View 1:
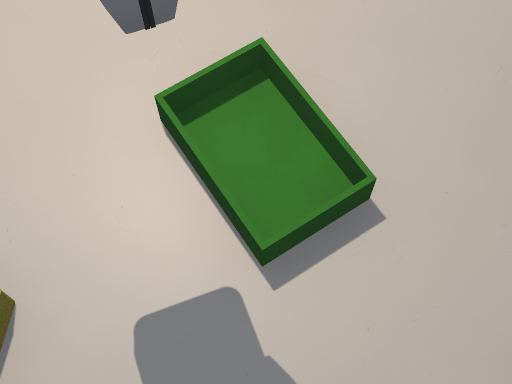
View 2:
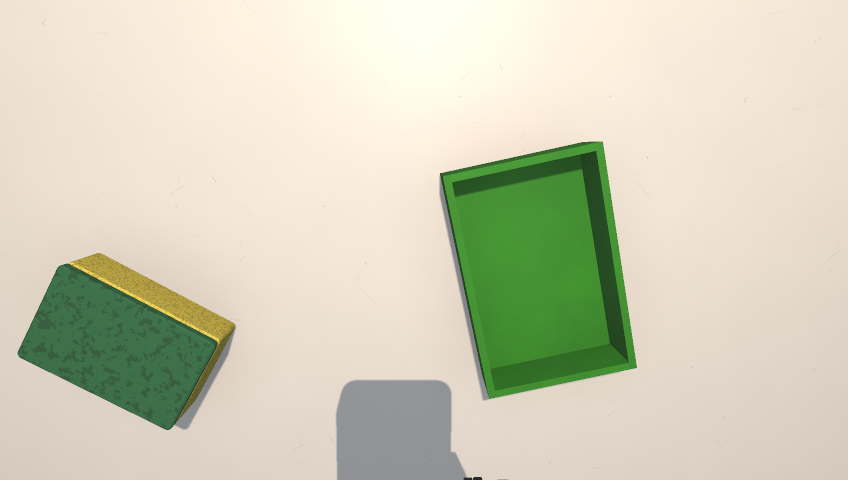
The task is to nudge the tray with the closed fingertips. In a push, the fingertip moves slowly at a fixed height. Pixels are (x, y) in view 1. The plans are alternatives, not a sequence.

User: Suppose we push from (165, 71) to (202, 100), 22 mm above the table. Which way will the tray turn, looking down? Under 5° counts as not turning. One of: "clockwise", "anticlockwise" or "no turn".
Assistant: no turn

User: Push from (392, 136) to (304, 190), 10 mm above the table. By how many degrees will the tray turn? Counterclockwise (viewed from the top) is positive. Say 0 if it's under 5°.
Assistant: -29

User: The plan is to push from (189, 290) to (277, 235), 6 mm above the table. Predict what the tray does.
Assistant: It slides, and turns counterclockwise by about 20° (seen from above).

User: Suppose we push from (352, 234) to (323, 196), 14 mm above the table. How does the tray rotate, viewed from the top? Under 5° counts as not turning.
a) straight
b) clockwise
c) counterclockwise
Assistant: a
